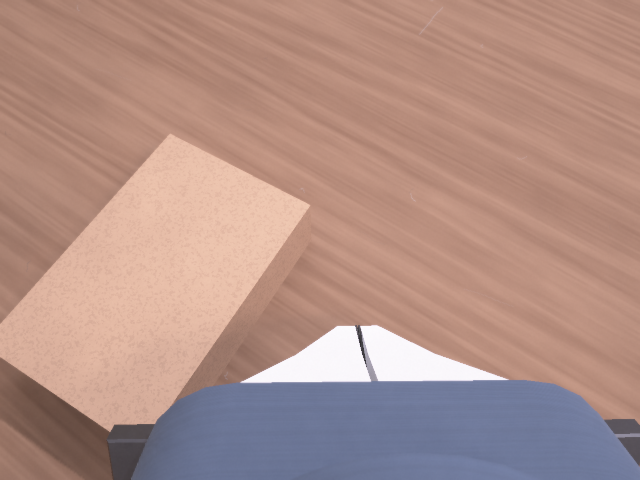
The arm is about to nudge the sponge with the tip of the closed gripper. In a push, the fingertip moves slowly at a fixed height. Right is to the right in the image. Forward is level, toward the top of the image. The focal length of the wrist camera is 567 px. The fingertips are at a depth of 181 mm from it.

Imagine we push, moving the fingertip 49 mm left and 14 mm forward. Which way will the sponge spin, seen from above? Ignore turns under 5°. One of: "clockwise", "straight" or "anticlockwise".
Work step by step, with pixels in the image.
The push goes from (357, 334) to (206, 291).
In the image, it goes mostly left.
The center of mass is at (166, 286). Projected to the push's height, it's at (160, 276).
The push's line passes through the center of mass.
Pushing left, through the center of mass, slides it with almost no turn.
Answer: straight

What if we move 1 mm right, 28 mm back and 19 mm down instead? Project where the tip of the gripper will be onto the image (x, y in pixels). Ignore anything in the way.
(358, 435)
